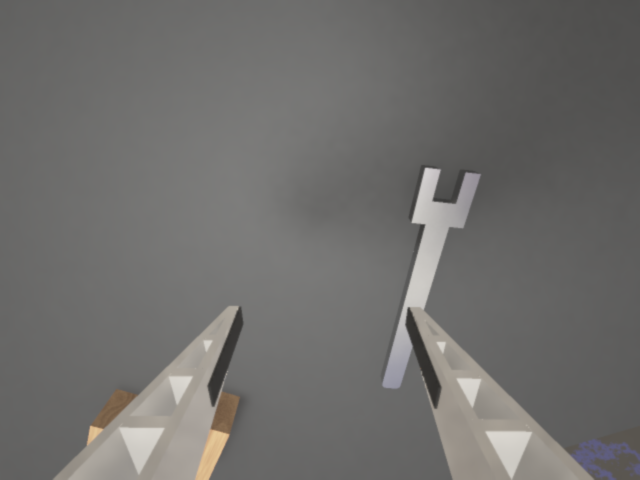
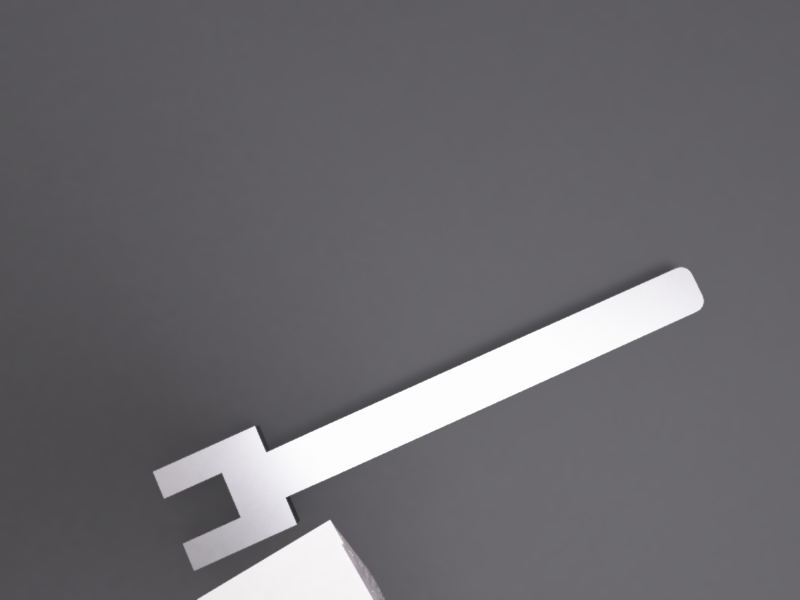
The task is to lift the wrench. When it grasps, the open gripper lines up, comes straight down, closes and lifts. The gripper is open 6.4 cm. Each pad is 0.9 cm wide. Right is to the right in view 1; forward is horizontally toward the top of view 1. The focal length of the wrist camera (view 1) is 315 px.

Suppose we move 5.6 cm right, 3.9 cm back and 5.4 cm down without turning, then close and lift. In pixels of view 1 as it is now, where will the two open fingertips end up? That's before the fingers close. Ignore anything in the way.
(364, 310) and (471, 310)

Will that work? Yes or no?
No

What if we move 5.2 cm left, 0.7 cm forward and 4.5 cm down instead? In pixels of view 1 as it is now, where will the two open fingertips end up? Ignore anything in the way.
(160, 247) and (285, 247)

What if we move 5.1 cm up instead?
(194, 446) and (454, 449)

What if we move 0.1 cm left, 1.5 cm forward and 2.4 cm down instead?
(249, 253) and (394, 253)

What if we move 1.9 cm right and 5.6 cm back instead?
(294, 411) and (432, 413)

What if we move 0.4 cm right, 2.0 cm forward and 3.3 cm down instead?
(263, 235) and (402, 235)

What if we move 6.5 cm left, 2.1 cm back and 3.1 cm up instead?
(31, 423) and (223, 425)

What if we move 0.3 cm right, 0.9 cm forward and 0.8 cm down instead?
(252, 284) and (411, 284)
